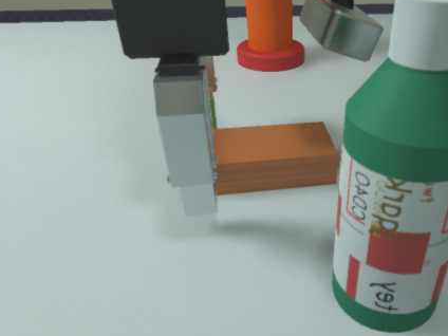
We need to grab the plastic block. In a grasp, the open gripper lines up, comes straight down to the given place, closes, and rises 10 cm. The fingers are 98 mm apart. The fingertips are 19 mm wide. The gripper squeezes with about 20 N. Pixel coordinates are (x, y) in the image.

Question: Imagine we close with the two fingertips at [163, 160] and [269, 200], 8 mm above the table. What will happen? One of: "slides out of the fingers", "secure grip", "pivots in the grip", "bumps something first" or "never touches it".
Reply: slides out of the fingers
